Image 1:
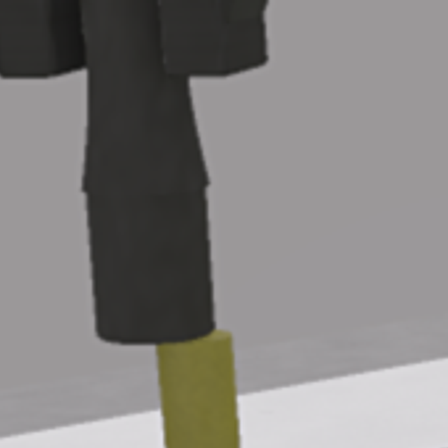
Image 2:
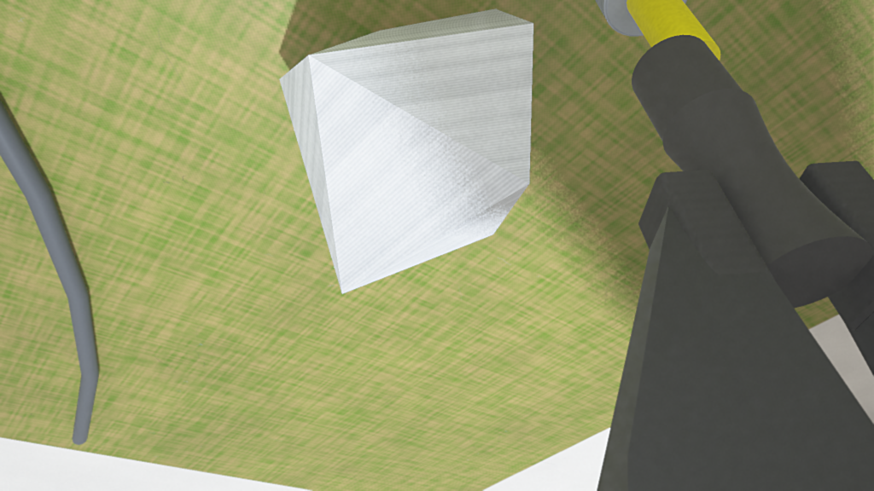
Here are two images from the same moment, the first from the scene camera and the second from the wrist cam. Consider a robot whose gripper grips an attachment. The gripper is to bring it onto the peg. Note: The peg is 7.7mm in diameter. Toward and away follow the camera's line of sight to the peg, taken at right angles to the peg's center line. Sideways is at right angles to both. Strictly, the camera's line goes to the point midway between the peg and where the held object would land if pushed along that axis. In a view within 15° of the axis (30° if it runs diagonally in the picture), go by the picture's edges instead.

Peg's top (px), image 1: [193, 336]
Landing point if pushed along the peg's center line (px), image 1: [156, 336]
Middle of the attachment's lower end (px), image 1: [156, 334]
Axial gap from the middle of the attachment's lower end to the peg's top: 0.3 mm
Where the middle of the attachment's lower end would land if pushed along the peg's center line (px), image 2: [669, 68]
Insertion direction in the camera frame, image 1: [0.05, 0.95, 0.29]
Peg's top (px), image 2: [694, 63]
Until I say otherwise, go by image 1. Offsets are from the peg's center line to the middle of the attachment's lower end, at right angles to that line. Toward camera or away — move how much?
1.3 mm toward the camera.
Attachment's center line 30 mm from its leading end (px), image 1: [134, 29]
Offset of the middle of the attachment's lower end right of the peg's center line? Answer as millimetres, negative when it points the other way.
-3.7
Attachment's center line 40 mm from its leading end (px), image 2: [804, 270]
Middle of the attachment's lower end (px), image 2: [669, 69]
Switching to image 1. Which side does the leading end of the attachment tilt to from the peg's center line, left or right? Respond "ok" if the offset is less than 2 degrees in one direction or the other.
ok
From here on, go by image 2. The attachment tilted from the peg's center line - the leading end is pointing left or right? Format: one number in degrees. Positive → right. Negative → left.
-1
